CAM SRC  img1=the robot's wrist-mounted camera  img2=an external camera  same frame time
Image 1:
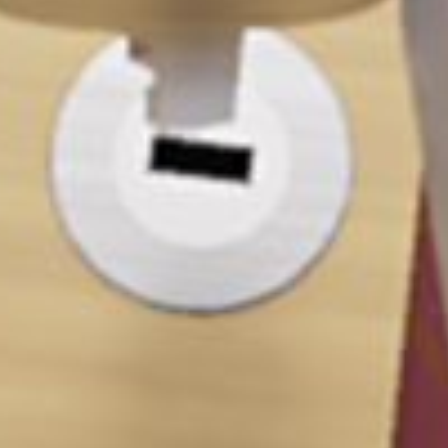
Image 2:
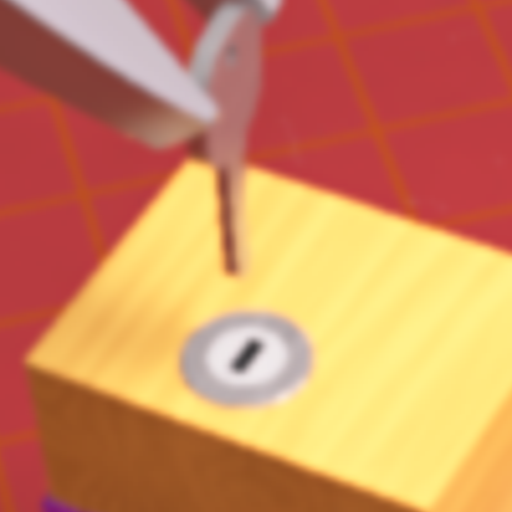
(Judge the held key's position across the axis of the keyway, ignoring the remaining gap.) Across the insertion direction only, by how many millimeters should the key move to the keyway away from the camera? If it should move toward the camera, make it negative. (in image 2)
-1.4 mm

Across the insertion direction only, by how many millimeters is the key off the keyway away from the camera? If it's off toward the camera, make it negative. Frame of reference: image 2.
+1.4 mm

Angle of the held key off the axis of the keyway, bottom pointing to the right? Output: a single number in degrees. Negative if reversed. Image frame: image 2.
-1

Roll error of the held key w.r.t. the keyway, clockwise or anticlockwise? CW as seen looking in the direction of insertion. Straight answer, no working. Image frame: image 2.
anticlockwise

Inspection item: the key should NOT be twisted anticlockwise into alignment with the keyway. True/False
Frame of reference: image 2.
True
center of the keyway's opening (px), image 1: (201,159)
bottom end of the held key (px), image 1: (180,113)
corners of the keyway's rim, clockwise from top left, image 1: (149,131), (258,145), (252,188), (143,174)
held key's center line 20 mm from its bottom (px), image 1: (181,47)
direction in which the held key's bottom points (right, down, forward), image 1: [-0.02, 0.28, 0.96]
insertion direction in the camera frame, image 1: [-0.01, 0.26, 0.97]
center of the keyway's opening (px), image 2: (246,356)
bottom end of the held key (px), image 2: (240,272)
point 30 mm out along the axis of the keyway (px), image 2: (233,234)
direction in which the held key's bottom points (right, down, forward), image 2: [0.02, 0.63, 0.78]
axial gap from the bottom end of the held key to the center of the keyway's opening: 19.4 mm
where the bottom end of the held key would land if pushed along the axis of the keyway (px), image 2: (249,350)
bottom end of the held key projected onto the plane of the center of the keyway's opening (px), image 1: (182,161)
